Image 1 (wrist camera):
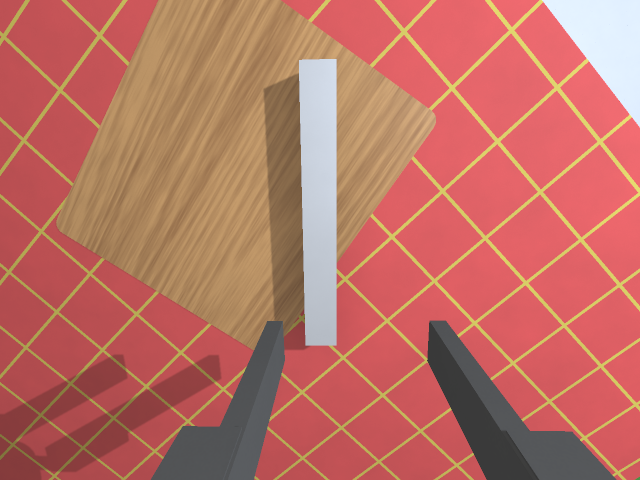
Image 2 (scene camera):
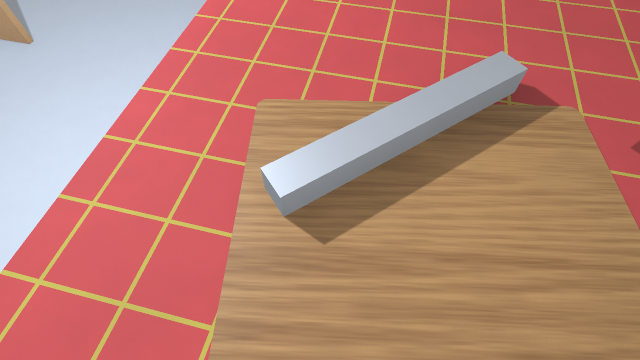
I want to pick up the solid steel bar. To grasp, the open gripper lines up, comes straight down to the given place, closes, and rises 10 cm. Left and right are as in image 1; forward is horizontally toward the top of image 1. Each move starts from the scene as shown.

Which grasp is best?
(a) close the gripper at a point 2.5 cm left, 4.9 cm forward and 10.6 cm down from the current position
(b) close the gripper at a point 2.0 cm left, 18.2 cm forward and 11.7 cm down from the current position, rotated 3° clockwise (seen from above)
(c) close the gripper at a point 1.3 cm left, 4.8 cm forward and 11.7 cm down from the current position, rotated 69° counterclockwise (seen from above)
(a)

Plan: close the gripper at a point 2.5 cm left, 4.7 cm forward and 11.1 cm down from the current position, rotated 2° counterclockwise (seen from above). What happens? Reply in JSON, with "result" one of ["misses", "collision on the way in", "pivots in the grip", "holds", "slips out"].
{"result": "holds"}

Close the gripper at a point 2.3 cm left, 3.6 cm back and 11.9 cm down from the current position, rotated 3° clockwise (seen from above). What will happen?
It swings in the fingers, since they grip too far from its center of mass.

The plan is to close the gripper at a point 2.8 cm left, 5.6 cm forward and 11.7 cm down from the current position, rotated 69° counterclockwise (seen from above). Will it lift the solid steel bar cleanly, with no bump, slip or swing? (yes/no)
no

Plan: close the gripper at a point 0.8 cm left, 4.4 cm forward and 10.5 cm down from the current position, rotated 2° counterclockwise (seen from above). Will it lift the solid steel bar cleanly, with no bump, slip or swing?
Yes.
